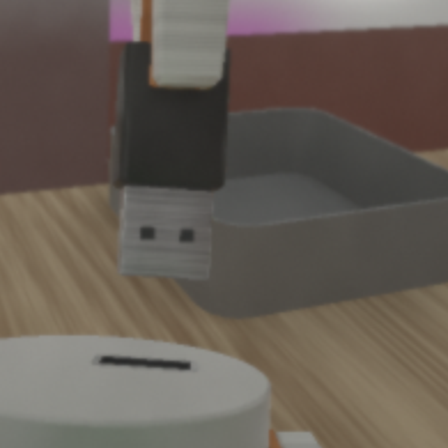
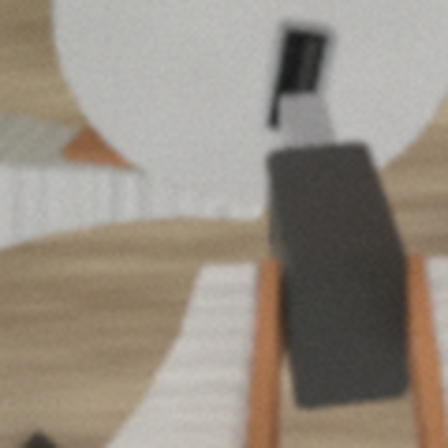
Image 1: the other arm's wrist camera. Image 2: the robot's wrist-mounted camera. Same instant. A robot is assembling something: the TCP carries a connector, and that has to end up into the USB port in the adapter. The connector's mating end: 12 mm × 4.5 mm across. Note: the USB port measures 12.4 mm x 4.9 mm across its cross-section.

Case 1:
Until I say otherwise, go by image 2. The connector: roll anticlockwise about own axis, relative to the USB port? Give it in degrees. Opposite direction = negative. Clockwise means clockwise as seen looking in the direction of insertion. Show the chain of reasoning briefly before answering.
Across its tip, its midline runs from (281, 149) to (325, 145)
Matched to the USB port, that would run from (281, 144) to (324, 149)
So it's rolled about 13° anticlockwise
=> 13
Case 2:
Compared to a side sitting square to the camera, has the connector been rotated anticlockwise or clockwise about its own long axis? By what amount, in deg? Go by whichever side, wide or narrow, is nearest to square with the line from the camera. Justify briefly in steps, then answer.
Across its tip, its midline runs from (281, 149) to (325, 145)
Square to the camera, that would run from (282, 152) to (324, 141)
So it's rolled about 11° clockwise
=> clockwise, 11 degrees
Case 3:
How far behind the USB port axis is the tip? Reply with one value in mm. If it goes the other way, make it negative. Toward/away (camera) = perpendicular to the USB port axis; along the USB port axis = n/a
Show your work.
Image 2: tip at (303, 147), USB port at (296, 82)
Image 1: tip at (162, 277), USB port at (145, 363)
Let g be the gap along the axis, d the offset away from image 2's camera, and s the offset to the right in image 2
s ≈ 0.3 mm
In image 2 it looks 6.6 mm out along the axis: 0.41 g + 0.91 d = 6.6
In image 1 it looks 11.7 mm out along the axis: 0.97 g + 0.04 d + 0.22 s = 11.7
Solving: g = 11.9 mm, d = 1.9 mm
=> 1.9
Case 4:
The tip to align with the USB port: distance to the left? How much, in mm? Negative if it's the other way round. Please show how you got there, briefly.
Tip at (303, 147), USB port at (296, 82)
Gap along the axis ≈ 11.8 mm
Pushed straight in, it lands at (300, 97)
Its miss has a component of 2.7 px to the right
Scale that way ≈ 9.02 px/mm
Offset = 2.7 / 9.02 = 0.3 mm
=> 0.3
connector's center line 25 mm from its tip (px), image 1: (171, 93)
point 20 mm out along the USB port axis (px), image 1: (151, 216)
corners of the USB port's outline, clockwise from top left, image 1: (102, 356), (191, 362), (190, 370), (97, 363)
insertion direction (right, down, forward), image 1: [-0.04, 1.00, 0.08]
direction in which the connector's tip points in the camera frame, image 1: [-0.05, 1.00, -0.01]
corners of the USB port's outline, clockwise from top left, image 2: (285, 26), (329, 34), (308, 135), (265, 128)
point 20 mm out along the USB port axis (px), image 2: (301, 169)
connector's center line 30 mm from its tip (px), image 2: (349, 330)
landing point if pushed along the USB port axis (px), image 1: (158, 362)
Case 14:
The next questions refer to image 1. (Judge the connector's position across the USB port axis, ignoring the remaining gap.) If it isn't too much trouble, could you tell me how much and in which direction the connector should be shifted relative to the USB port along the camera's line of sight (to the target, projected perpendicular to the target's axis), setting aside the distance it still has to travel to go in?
0.6 mm toward the camera
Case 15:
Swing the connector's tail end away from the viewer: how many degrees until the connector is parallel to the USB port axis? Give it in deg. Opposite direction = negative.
-5
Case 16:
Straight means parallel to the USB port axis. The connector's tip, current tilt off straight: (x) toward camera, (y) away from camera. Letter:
x
